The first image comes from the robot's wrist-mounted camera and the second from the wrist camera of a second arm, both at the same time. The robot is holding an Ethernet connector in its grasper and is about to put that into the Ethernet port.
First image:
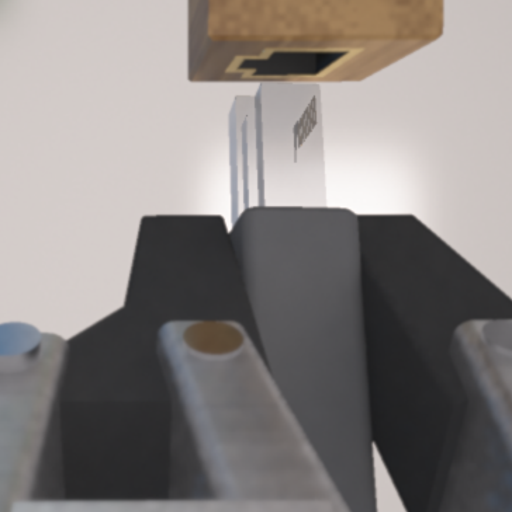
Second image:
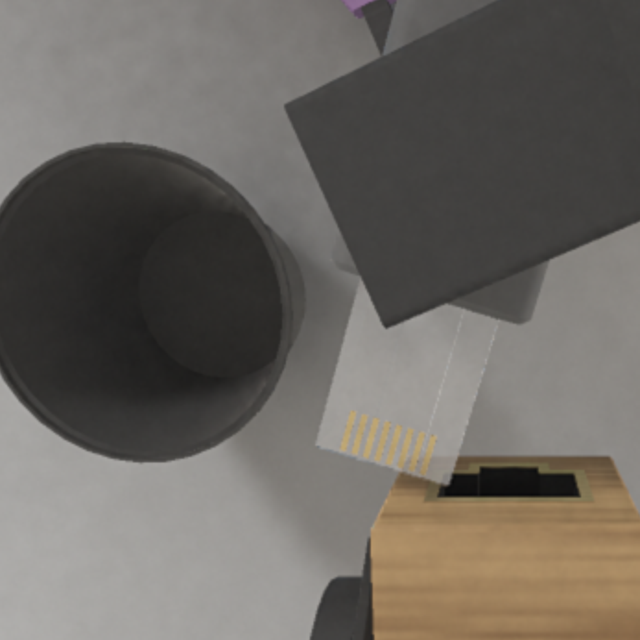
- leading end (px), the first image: [278, 104]
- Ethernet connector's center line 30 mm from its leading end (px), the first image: [288, 359]
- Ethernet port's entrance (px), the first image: [296, 64]
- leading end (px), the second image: [387, 458]
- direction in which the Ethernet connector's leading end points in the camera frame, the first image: [0.01, -0.97, 0.23]
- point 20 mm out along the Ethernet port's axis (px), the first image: [294, 257]
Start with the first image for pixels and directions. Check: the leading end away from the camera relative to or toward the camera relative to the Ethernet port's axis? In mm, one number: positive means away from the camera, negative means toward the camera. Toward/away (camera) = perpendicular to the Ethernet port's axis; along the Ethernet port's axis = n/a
10.5
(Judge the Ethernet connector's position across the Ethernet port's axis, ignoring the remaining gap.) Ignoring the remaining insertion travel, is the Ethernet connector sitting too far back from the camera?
Yes.
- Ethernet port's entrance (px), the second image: [509, 485]
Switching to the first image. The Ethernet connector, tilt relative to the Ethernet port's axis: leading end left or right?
left
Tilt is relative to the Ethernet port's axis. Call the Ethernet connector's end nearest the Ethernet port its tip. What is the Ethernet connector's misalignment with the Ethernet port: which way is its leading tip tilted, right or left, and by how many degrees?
Left, 3 degrees
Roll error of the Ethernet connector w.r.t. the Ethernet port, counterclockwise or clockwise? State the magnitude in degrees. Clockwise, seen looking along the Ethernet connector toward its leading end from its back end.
clockwise, 1°
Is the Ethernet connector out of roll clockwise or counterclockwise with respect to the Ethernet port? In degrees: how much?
clockwise, 1°
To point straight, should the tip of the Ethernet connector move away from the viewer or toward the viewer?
toward
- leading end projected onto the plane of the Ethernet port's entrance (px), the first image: [278, 82]
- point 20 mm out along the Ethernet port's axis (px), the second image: [509, 257]
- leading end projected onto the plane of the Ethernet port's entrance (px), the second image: [388, 486]
